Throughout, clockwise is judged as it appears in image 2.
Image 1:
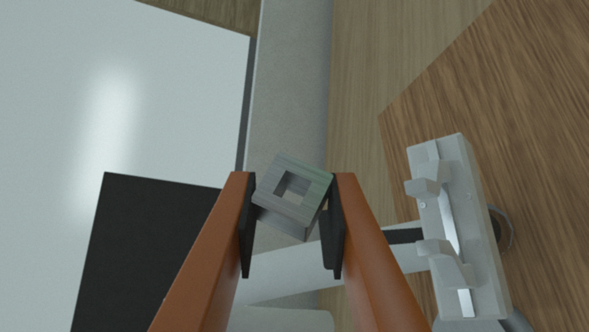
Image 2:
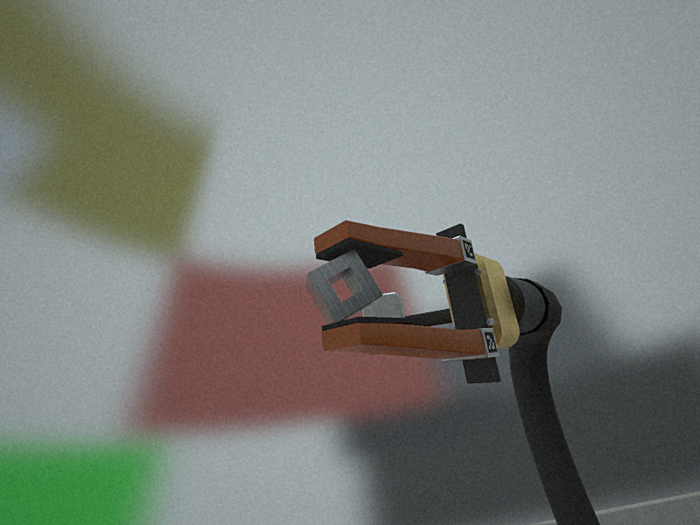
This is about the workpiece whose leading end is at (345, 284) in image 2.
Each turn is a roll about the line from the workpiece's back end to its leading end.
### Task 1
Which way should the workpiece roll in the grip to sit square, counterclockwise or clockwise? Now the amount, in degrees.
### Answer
25.7° clockwise
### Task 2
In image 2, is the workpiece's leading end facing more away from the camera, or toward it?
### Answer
Toward
